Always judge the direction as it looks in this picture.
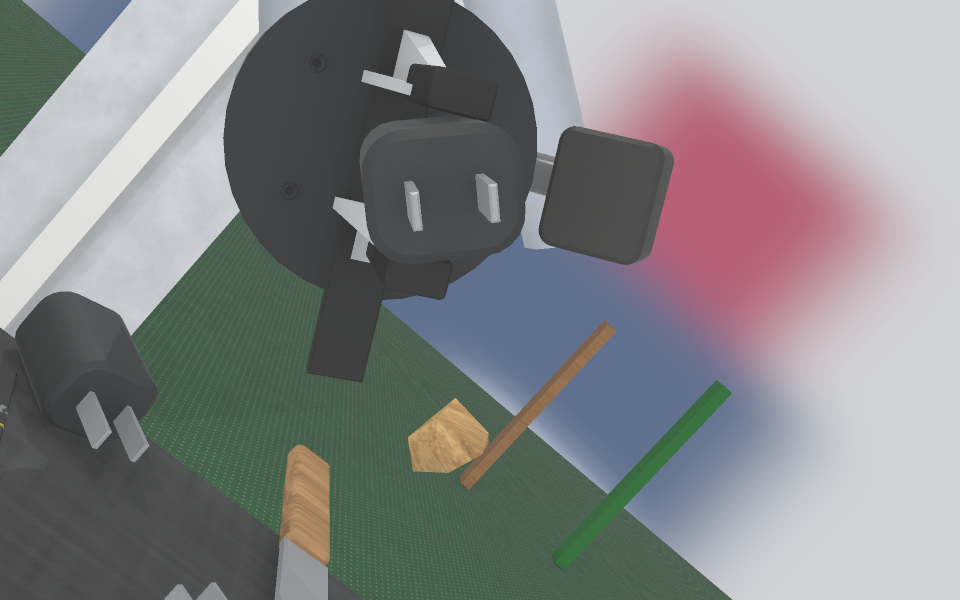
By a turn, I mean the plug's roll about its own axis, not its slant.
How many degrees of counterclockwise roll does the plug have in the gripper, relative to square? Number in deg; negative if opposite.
20
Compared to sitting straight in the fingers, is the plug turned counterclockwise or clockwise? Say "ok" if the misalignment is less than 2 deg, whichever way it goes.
Counterclockwise
